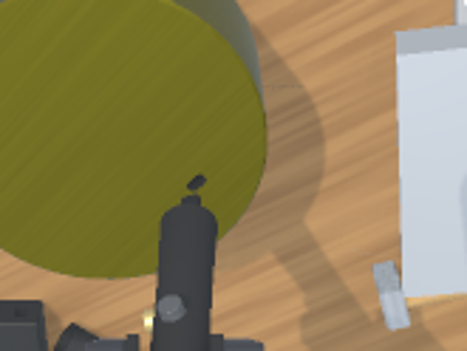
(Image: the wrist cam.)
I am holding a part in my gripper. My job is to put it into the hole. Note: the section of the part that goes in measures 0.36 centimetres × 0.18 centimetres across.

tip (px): (190, 199)
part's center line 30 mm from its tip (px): (182, 321)
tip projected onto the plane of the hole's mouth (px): (191, 188)
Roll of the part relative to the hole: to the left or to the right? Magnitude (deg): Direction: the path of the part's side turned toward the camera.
Hard to tell from this view: somewhere between 8.0° right and 47.0° right. A closer look or another angle would help.
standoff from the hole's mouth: 3 mm
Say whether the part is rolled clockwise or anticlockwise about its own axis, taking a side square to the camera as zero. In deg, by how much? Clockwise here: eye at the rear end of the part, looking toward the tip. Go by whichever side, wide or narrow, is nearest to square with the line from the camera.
Hard to tell from this view: somewhere between 8.0° clockwise and 31.0° anticlockwise. A closer look or another angle would help.
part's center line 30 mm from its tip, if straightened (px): (188, 314)
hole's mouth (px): (196, 182)
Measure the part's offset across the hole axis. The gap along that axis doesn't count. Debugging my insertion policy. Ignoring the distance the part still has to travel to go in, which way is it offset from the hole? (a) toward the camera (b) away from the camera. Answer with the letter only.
b
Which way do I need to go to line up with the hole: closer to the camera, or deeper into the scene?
Closer to the camera.
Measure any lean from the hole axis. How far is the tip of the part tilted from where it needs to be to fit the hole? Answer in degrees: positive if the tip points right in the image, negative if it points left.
+1.7°
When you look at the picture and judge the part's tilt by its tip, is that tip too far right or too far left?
The tip is too far right.
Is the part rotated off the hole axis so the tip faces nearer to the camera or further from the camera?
nearer
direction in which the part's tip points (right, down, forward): [0.06, -0.51, 0.86]
